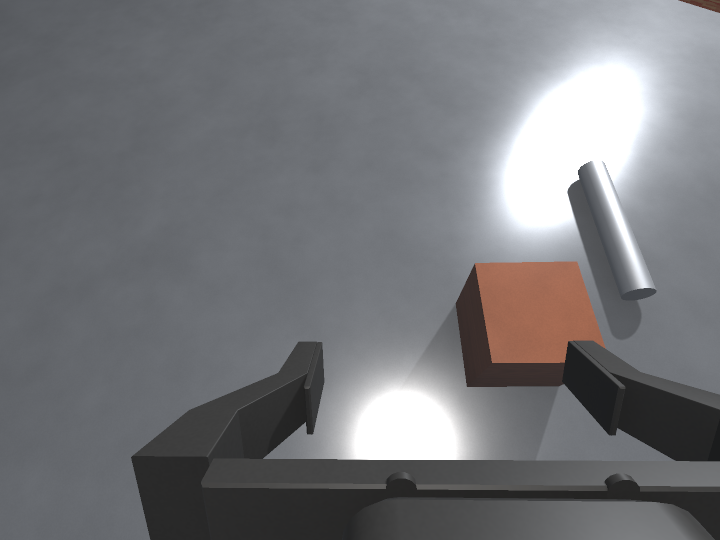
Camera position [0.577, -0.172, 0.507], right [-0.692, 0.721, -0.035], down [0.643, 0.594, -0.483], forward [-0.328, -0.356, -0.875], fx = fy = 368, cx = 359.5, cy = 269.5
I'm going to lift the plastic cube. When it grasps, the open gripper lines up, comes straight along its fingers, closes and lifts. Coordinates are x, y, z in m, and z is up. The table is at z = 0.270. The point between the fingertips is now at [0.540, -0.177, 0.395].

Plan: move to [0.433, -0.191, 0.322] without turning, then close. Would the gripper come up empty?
Yes

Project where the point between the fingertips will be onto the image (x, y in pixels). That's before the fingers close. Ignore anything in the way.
[516, 246]
